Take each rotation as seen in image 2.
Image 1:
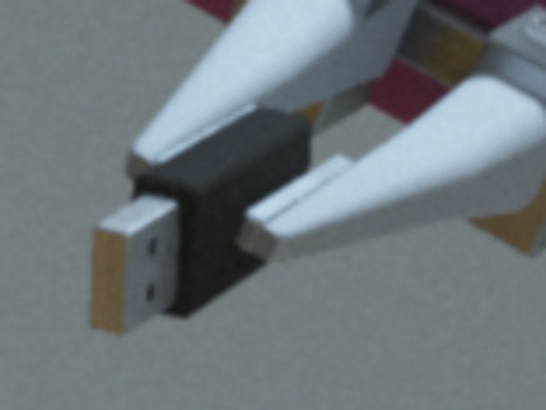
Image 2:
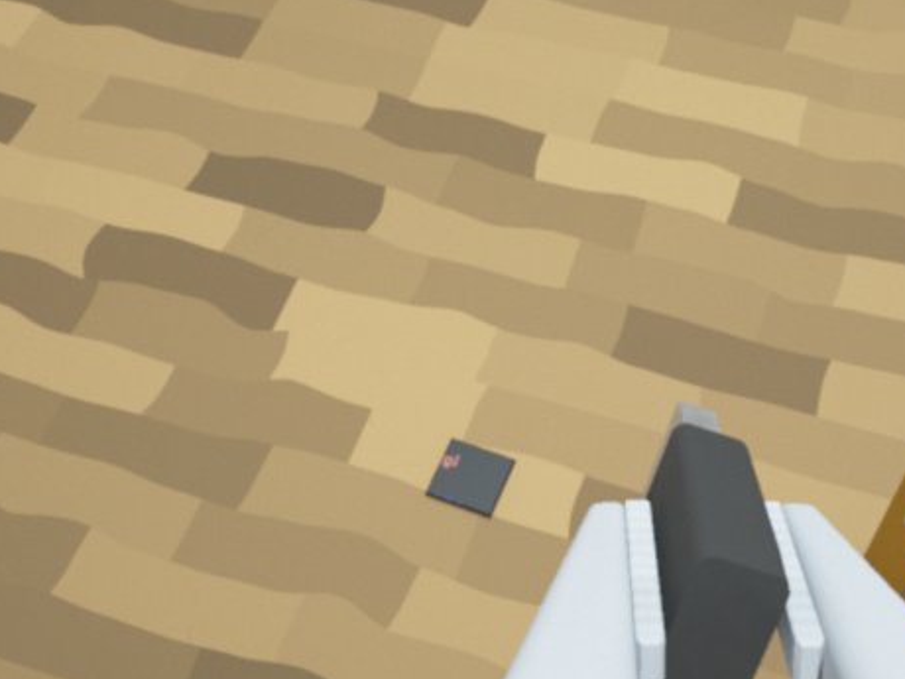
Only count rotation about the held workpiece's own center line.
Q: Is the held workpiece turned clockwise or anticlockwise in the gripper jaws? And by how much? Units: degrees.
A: 19° clockwise
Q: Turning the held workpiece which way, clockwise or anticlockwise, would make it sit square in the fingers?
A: Anticlockwise
